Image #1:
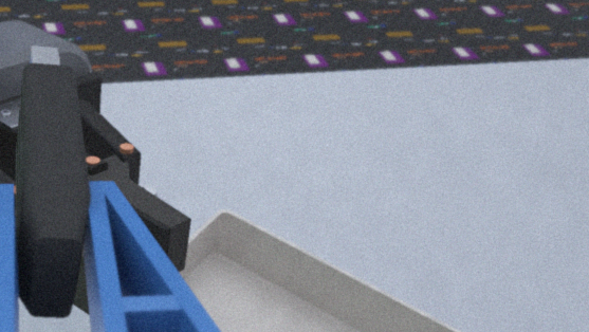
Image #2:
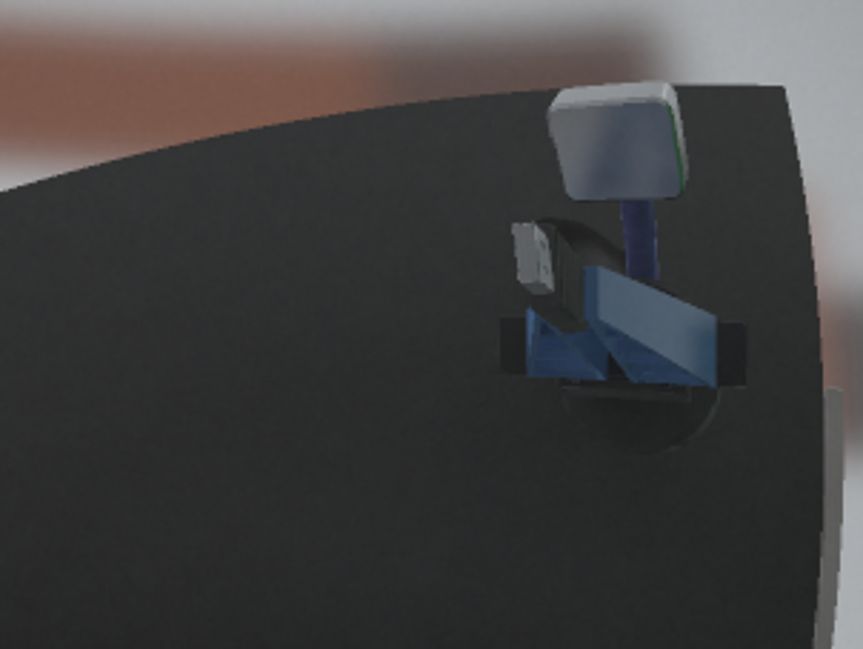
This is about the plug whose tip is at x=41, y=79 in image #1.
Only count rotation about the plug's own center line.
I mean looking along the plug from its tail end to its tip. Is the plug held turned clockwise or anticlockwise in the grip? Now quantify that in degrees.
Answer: clockwise, 7°
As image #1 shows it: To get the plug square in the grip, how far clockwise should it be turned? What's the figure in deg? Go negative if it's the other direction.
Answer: -7
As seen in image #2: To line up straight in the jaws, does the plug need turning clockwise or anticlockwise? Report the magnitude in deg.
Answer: clockwise, 7°
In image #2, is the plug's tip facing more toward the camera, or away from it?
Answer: toward
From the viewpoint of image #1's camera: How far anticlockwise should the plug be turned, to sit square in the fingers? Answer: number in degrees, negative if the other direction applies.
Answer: 7
